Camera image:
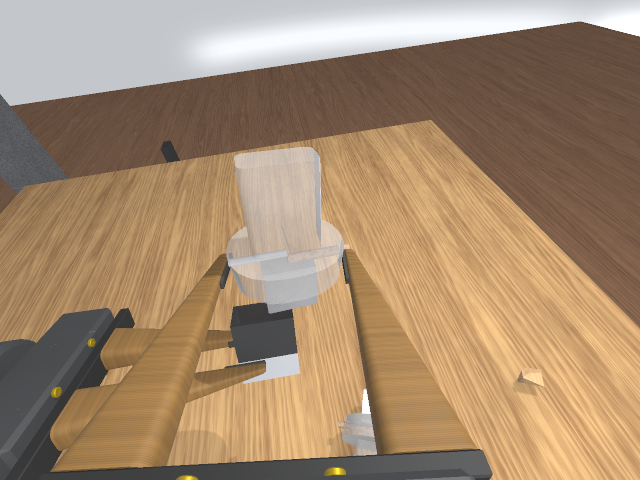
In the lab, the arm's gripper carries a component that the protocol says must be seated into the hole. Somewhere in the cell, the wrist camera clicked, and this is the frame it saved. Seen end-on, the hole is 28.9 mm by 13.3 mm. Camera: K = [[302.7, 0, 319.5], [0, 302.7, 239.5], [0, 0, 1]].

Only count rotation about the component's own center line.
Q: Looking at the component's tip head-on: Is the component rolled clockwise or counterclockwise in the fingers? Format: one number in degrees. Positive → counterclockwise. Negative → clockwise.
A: -13
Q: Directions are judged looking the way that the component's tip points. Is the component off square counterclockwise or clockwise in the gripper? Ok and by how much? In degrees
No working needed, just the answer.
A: 13° counterclockwise
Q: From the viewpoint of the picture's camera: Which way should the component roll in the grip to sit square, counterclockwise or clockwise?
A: clockwise
